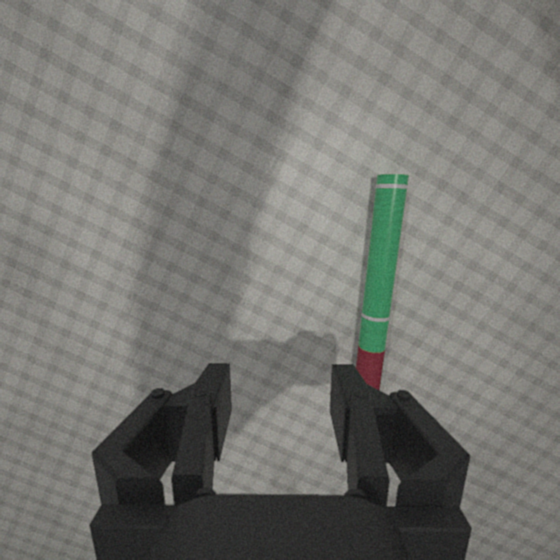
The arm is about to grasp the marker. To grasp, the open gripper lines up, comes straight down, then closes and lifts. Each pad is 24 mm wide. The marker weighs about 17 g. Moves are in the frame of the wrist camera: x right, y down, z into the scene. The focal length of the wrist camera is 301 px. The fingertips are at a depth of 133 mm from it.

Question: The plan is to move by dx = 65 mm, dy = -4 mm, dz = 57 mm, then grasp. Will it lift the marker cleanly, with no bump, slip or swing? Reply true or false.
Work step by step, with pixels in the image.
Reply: Open fingertips: [347, 348] and [417, 348]
Their height above the table: 4 mm
Way in: clear.
The fingers overlap it by 13 mm from their tips.
Width at the pads: 16 mm
Once gripped, the pads press on it head-on.
Weight: about 17 g
Center of mass: [377, 300], 32 mm horizontally from the middle of where it's gripped
The pads can hold that.
Answer: true
